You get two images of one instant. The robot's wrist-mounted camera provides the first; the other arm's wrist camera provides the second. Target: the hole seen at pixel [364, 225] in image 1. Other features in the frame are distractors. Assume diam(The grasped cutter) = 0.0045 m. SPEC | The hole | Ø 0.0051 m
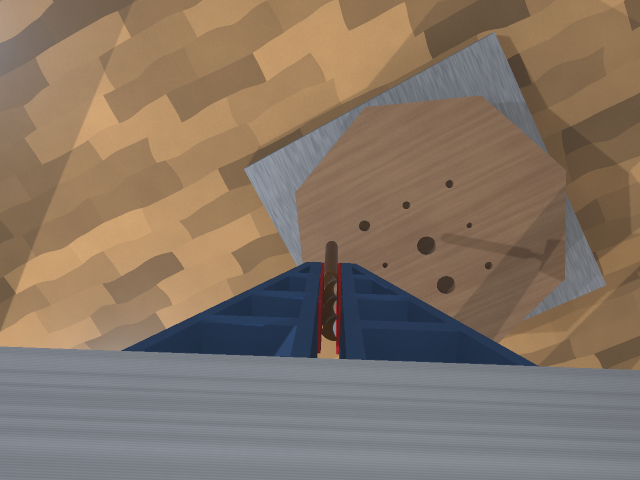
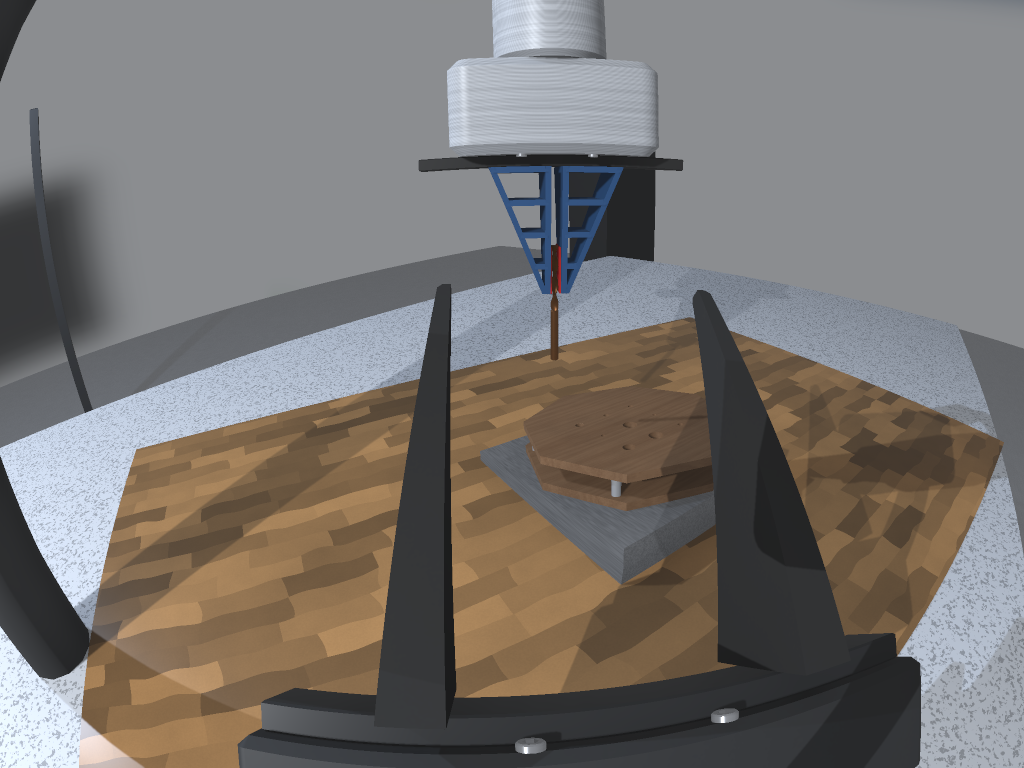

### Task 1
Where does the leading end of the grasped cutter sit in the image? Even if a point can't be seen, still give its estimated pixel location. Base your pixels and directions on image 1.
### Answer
(331, 246)
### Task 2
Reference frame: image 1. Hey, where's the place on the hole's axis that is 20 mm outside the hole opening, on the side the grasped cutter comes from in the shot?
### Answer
(364, 235)
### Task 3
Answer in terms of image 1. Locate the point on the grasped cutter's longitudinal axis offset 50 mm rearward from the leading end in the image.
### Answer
(329, 308)
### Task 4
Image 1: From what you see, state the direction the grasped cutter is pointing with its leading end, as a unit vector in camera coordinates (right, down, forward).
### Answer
[0.03, -0.31, 0.95]
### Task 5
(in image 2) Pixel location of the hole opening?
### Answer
(579, 425)
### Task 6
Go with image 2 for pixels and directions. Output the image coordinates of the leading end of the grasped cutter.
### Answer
(554, 359)
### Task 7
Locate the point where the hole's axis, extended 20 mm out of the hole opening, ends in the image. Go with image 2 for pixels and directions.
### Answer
(578, 393)
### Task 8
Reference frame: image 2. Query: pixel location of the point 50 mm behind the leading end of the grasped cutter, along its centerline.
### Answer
(554, 271)
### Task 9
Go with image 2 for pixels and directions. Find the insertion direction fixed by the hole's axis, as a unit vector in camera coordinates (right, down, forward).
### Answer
[0.09, 0.95, 0.31]
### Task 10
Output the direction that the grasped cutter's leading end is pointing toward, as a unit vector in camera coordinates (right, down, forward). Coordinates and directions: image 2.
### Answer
[0.03, 0.91, 0.40]
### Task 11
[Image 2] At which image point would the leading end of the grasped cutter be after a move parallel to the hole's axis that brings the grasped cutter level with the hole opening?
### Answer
(559, 427)
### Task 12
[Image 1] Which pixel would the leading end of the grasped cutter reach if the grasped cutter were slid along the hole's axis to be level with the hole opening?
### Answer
(338, 224)
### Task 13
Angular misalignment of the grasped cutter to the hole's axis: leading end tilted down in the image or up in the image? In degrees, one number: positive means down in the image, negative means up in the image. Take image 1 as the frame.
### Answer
-6
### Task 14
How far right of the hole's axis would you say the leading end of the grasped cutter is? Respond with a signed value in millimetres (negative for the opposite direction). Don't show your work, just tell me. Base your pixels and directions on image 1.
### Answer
-12
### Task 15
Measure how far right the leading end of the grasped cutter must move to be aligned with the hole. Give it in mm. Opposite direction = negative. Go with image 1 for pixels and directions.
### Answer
12
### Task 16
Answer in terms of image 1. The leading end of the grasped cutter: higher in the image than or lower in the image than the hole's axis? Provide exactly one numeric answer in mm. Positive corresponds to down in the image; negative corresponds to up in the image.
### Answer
0
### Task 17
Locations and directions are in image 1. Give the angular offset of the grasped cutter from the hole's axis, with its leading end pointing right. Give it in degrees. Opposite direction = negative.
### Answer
-3
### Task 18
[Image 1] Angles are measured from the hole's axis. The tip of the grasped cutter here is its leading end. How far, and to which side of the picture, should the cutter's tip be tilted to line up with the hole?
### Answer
3° to the right
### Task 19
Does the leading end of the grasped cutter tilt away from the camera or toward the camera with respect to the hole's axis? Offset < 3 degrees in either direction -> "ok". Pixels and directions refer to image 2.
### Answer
away
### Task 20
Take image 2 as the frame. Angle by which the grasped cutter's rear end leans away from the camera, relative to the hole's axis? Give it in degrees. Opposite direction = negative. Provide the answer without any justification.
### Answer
-5
